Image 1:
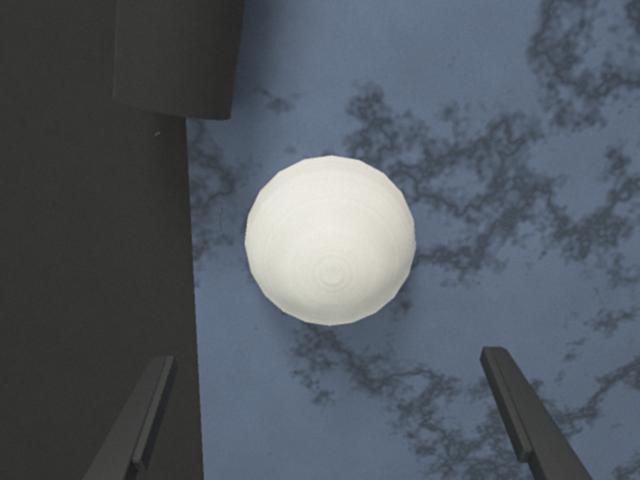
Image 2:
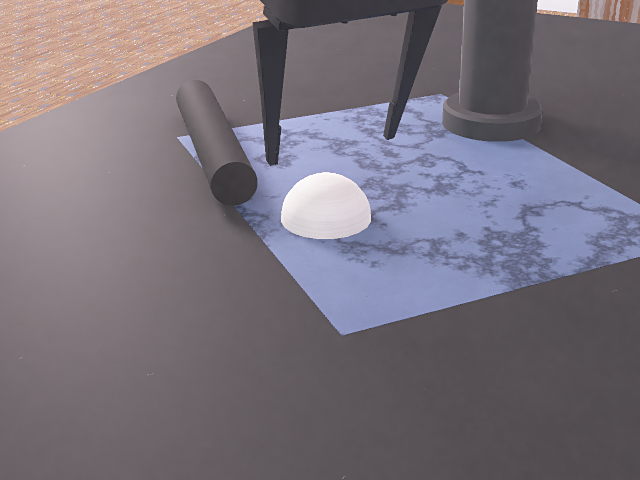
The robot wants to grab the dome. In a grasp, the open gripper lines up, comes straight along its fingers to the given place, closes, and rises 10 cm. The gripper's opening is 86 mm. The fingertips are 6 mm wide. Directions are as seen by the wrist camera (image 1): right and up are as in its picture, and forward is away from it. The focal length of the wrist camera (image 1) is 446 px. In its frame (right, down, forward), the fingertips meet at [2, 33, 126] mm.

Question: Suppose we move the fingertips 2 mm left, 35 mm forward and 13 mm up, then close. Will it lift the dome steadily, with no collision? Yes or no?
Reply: No

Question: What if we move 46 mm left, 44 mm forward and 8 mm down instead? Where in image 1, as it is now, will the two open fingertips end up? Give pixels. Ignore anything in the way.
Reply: [94, 351] and [317, 344]

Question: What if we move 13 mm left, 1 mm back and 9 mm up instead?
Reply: [130, 331] and [435, 322]

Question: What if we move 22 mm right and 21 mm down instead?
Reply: [255, 435] and [559, 427]
